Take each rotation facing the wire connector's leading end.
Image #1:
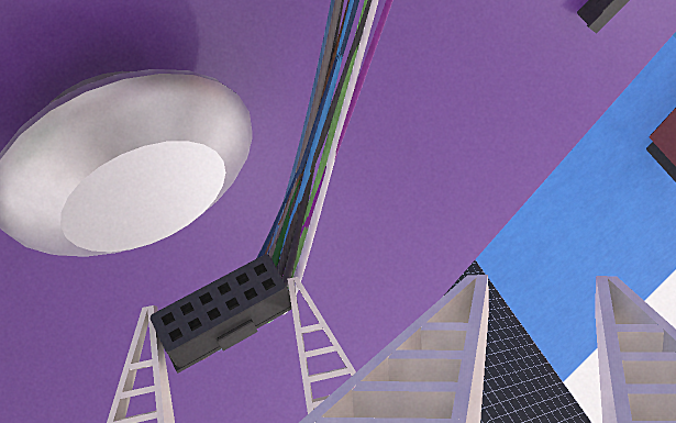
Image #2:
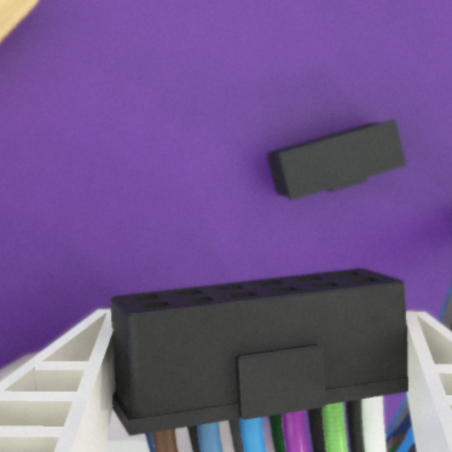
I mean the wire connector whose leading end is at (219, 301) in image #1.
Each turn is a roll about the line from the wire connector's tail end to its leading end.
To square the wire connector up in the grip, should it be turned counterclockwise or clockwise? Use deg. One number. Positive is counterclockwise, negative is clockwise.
-19
